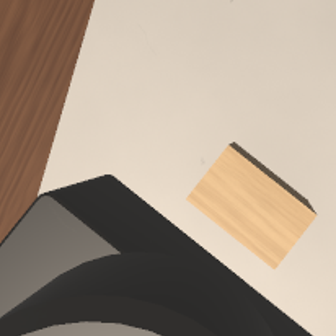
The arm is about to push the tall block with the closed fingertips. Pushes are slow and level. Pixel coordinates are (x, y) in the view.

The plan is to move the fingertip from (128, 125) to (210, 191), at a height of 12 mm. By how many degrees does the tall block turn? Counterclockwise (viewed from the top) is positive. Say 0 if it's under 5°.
28
